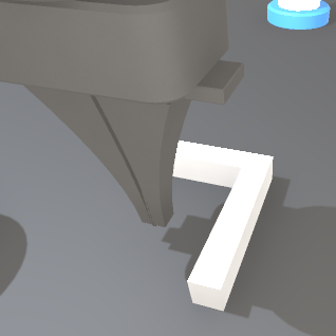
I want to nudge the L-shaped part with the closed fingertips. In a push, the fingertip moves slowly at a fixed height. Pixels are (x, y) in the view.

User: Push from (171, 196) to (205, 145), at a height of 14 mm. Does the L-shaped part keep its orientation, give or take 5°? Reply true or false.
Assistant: false
